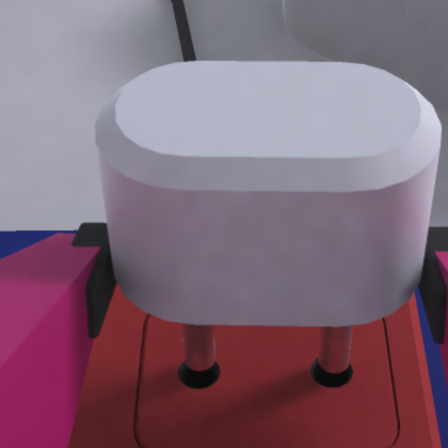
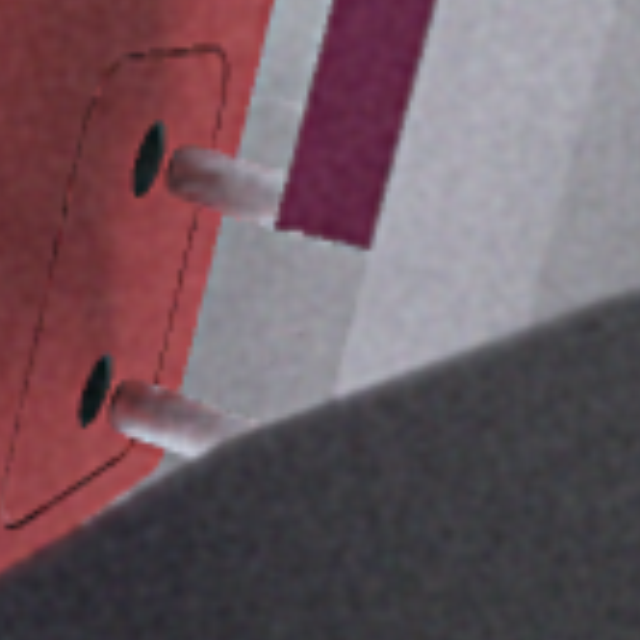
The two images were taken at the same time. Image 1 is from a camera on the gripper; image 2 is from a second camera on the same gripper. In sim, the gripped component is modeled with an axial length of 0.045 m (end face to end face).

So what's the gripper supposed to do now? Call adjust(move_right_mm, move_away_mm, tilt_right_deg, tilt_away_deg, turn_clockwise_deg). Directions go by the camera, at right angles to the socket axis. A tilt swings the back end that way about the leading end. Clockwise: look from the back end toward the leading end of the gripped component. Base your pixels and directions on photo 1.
adjust(-0.2, -0.1, 0, 0, -2)
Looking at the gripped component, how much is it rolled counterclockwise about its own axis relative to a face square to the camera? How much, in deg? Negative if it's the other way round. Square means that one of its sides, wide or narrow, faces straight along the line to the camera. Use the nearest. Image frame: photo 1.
-0.7
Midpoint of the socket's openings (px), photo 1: (265, 371)
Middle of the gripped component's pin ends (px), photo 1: (266, 362)
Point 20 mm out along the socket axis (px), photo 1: (265, 274)
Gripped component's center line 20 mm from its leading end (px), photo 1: (267, 263)
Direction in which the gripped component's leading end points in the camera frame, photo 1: [0.01, 0.75, 0.66]
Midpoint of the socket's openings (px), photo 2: (122, 276)
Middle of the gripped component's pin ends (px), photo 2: (145, 286)
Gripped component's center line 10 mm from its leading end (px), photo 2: (264, 325)
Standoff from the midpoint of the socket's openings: 2.0 mm
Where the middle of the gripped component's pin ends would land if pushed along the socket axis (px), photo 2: (122, 278)
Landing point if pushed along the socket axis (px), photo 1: (266, 370)
